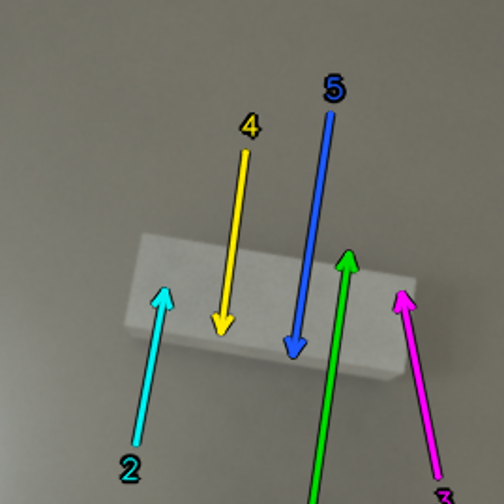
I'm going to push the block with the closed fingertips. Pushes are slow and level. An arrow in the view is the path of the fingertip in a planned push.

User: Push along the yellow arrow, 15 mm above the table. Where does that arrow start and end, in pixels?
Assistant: From (245, 151) to (221, 331)

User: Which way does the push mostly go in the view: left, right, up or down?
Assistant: down

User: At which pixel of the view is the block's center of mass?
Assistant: (268, 308)

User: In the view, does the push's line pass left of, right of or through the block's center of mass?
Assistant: Left of it

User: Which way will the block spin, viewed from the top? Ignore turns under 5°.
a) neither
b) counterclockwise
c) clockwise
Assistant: b
